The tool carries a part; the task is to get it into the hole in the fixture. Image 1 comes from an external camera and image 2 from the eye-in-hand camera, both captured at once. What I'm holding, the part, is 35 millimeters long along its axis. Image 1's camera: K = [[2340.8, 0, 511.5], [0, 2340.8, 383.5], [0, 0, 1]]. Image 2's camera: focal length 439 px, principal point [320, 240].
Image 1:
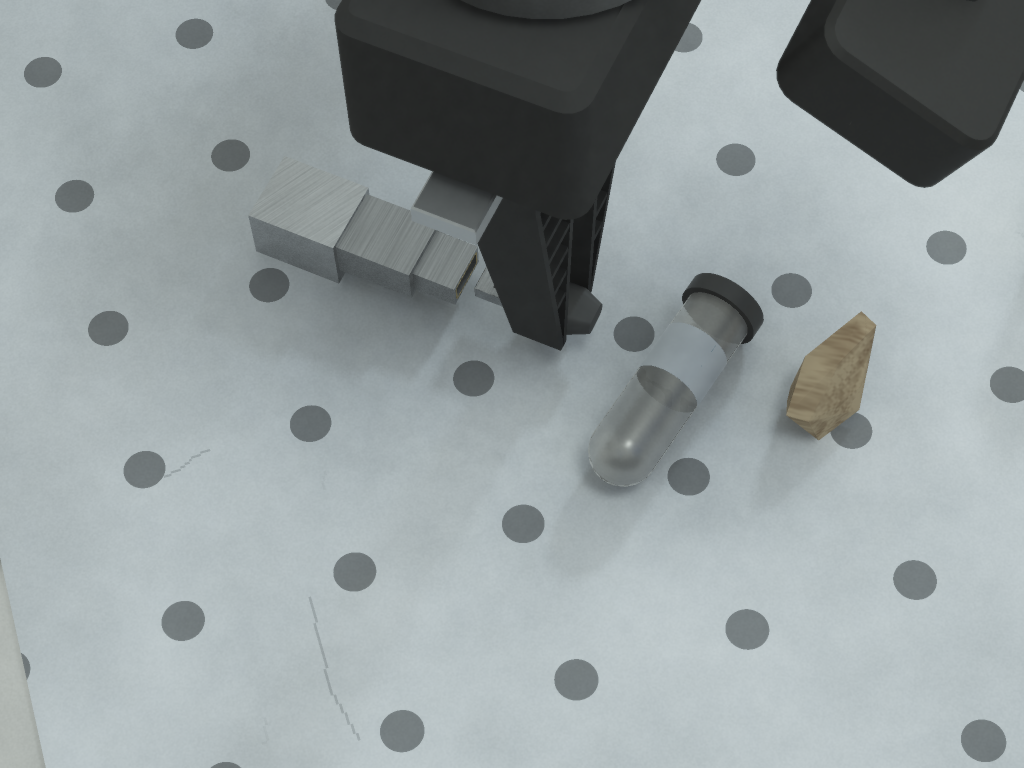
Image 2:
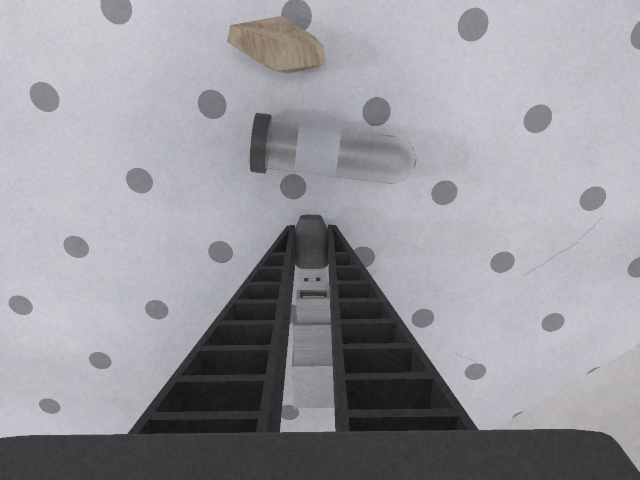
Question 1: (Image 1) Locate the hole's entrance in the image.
[466, 275]
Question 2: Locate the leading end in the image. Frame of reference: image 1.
[483, 275]
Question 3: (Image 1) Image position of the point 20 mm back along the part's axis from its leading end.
[547, 300]
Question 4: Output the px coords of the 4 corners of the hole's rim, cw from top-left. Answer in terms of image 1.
[475, 253], [476, 263], [457, 297], [456, 288]
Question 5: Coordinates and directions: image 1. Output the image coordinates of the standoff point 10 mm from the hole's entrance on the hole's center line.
[498, 287]
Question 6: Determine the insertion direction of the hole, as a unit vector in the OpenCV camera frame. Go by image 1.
[-0.91, -0.36, 0.22]
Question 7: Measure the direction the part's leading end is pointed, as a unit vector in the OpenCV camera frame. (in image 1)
[-0.91, -0.36, 0.22]
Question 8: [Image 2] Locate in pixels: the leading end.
[312, 287]
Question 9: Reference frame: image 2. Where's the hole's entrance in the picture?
[313, 294]
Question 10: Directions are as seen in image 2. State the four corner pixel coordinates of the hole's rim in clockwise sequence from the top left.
[300, 291], [326, 291], [326, 297], [299, 297]
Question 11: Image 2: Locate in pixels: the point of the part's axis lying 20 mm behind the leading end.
[311, 248]
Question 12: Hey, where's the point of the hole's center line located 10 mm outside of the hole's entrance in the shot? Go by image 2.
[313, 275]
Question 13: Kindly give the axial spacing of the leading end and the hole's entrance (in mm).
5
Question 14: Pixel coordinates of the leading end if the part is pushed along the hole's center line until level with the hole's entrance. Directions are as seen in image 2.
[312, 297]
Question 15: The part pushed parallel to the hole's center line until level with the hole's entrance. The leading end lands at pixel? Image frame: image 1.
[466, 269]
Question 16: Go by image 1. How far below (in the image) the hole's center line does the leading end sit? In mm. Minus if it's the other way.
-2
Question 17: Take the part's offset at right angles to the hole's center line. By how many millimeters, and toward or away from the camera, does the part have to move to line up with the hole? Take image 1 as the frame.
2 mm away from the camera.
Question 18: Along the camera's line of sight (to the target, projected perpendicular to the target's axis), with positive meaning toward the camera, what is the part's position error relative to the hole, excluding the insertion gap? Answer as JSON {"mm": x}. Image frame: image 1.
{"mm": 2}
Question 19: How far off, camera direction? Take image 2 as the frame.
3 mm too close to the camera.
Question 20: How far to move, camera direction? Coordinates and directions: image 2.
3 mm away from the camera.
